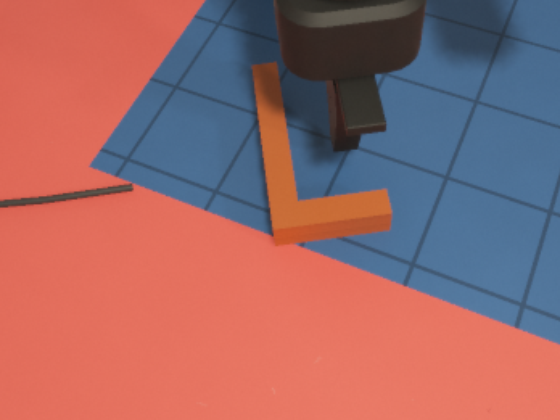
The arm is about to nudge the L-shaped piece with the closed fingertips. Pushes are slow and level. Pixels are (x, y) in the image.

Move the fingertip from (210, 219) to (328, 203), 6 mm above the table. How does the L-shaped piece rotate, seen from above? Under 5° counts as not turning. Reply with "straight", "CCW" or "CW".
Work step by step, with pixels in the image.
In the image, it goes mostly right.
The center of mass is at (295, 167).
The push's line passes below the center of mass.
Pushing right, below the center of mass, turns it counterclockwise.
Answer: CCW
